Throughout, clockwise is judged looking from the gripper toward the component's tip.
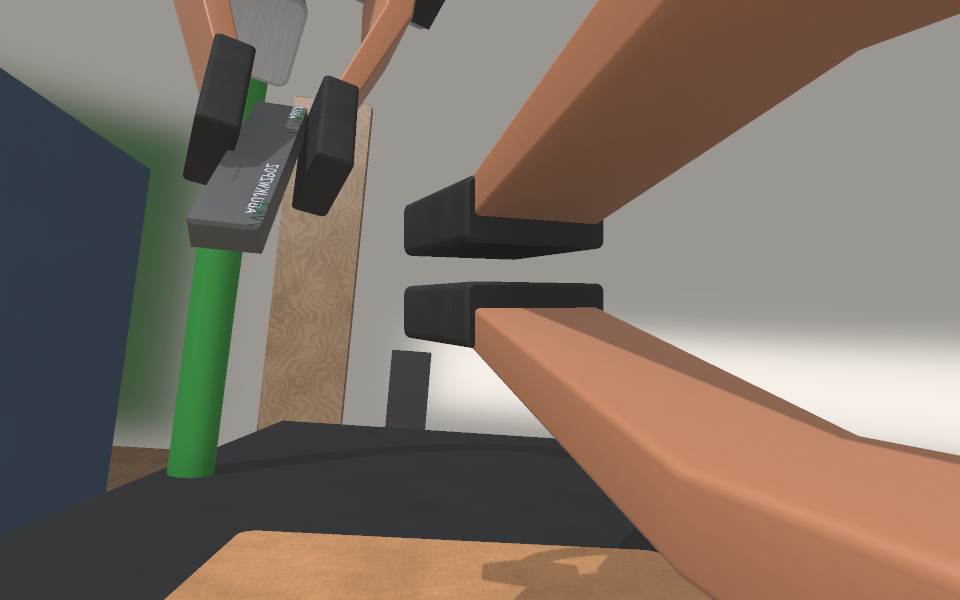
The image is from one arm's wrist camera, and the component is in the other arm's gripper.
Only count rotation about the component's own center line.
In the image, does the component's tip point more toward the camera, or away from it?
toward
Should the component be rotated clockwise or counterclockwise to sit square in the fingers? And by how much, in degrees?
counterclockwise, 16°
